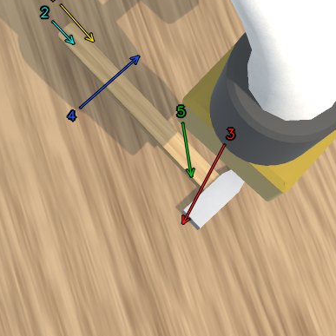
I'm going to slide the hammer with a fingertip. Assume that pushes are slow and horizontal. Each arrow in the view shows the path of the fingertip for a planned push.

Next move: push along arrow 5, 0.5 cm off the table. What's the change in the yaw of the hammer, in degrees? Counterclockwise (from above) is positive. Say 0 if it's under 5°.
30
